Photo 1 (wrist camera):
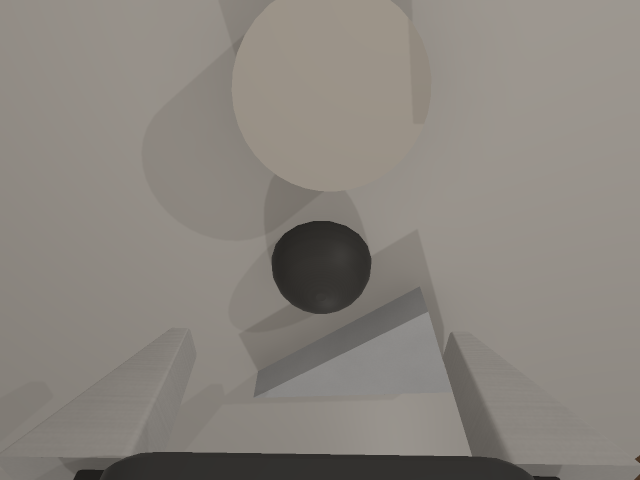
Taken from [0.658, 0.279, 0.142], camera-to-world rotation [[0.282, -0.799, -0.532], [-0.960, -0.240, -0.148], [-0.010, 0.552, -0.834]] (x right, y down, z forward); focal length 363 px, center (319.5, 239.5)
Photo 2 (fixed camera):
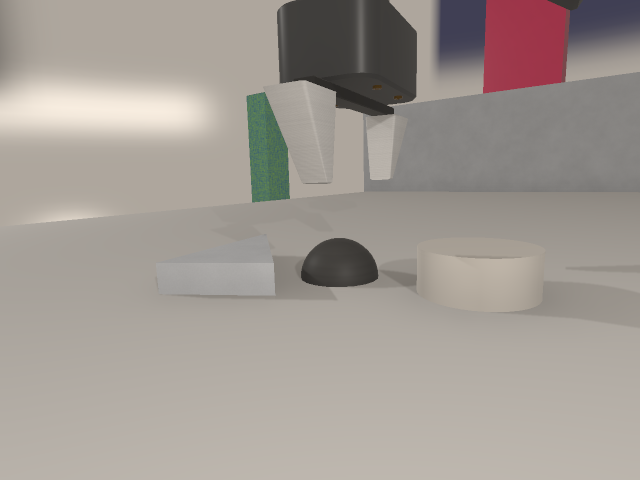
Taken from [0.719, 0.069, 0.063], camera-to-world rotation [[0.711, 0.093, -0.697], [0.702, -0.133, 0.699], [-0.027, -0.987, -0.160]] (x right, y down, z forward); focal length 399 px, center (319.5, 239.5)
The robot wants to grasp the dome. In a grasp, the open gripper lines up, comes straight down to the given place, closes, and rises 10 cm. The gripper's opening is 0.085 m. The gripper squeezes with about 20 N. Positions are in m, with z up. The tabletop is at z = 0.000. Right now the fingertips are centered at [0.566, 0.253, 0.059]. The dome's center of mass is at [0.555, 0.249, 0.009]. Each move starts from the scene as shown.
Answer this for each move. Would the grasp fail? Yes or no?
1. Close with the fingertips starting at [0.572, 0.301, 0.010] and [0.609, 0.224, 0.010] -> Yes
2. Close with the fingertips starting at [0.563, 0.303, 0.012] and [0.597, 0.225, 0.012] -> Yes
